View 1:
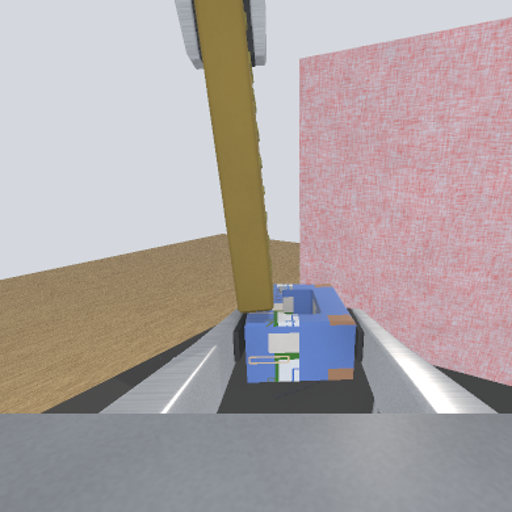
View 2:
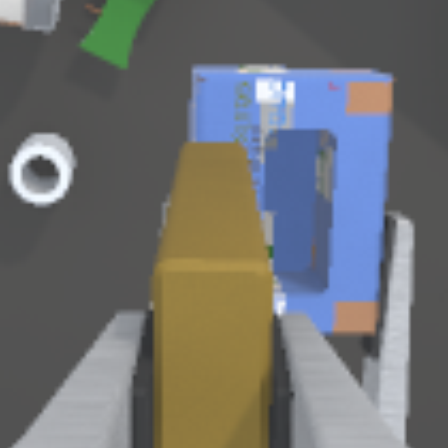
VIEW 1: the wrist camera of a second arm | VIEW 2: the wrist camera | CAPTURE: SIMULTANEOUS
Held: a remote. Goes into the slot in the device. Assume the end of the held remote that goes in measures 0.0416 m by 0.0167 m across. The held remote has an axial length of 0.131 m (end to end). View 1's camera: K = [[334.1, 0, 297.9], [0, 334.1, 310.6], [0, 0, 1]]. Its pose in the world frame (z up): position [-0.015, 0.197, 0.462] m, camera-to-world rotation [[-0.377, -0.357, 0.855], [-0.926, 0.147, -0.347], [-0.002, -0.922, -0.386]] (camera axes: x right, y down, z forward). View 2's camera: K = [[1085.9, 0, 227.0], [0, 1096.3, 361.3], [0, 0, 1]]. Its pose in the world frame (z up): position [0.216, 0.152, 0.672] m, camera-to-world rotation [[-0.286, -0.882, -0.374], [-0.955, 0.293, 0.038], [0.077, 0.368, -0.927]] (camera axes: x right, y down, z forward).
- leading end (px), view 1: [257, 299]
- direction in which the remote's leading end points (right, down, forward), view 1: [0.07, 0.94, 0.34]
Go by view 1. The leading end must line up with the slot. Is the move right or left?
right
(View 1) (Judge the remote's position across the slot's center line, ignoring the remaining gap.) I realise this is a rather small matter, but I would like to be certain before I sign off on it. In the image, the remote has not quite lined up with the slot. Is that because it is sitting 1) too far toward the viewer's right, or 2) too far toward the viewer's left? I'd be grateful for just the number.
2
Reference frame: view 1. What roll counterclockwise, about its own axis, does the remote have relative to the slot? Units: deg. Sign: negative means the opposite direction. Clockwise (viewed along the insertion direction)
+1
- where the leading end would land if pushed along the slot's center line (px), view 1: [257, 302]
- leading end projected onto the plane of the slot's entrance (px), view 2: [212, 223]
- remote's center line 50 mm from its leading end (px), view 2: [212, 270]
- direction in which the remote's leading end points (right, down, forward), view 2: [-0.01, -0.31, 0.95]
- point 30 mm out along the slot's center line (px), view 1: [299, 243]
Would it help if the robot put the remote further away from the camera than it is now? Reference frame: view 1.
Yes
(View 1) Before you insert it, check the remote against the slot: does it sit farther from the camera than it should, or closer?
Closer
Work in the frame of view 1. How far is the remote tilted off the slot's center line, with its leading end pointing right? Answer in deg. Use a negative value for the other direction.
+4
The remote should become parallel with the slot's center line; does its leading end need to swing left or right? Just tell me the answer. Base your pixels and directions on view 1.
left
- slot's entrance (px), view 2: [297, 214]
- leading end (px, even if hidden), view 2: [213, 224]
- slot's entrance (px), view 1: [299, 300]
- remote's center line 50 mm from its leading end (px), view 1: [245, 198]
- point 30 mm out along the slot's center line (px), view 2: [316, 239]
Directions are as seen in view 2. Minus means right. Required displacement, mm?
-22 mm
